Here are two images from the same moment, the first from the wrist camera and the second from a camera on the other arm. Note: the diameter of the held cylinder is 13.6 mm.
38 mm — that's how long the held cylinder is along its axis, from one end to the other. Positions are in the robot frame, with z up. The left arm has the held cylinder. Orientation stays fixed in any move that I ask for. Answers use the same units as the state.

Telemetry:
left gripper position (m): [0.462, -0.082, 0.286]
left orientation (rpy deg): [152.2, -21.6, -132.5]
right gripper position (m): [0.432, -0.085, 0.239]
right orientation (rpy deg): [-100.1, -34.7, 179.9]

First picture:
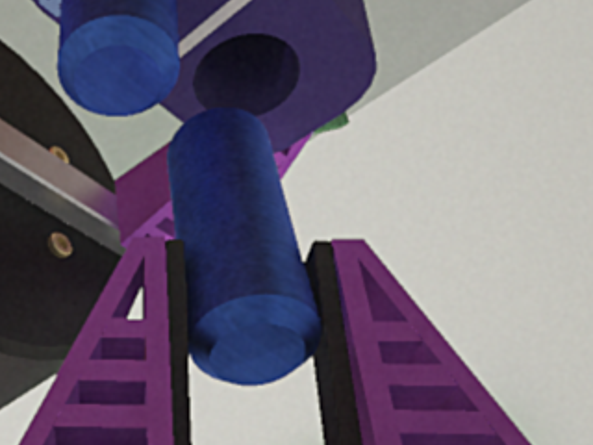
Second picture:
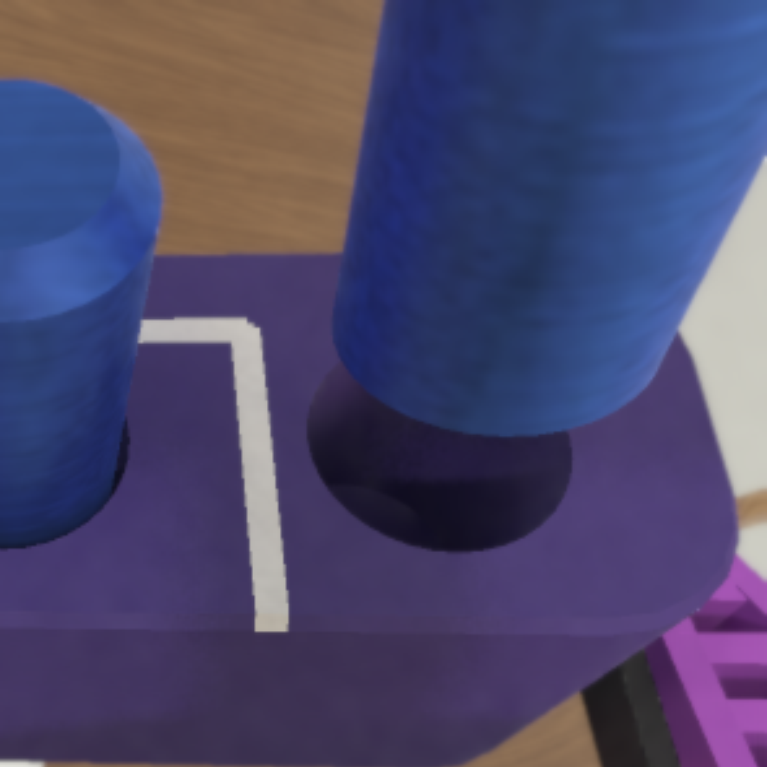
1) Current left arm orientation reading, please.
[152.2, -21.6, -132.5]
